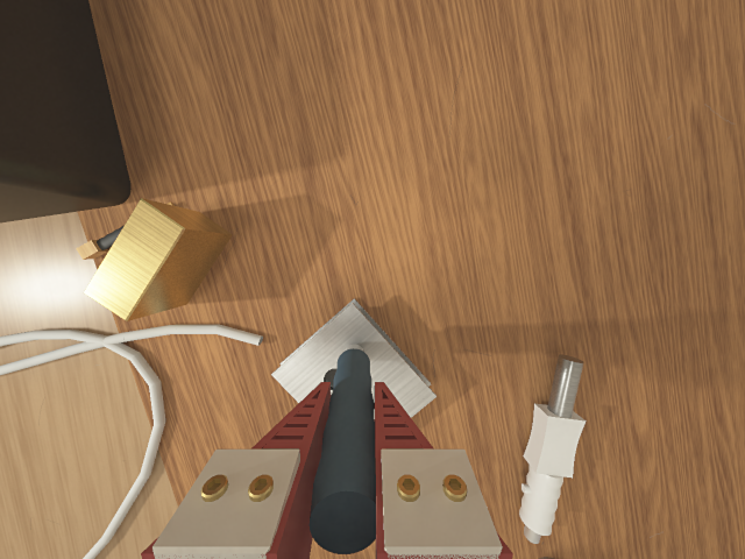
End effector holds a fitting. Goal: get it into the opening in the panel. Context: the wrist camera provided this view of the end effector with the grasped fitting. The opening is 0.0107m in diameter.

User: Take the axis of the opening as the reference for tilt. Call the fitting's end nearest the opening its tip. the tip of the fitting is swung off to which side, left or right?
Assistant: left
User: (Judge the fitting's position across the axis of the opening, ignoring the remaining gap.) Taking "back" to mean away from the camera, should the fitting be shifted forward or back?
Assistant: back
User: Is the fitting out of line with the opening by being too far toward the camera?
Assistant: Yes
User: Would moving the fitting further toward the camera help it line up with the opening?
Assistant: No
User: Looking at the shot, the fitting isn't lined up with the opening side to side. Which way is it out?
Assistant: Right
